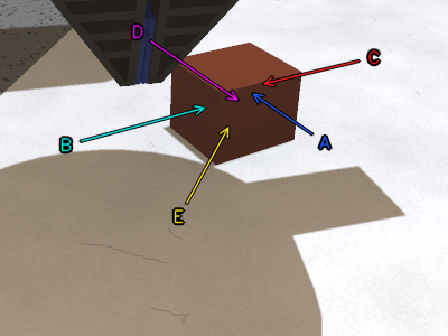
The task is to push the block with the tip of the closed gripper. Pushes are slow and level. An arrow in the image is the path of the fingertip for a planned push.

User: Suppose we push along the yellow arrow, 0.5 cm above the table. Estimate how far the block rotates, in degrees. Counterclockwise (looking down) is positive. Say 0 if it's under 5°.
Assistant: 0
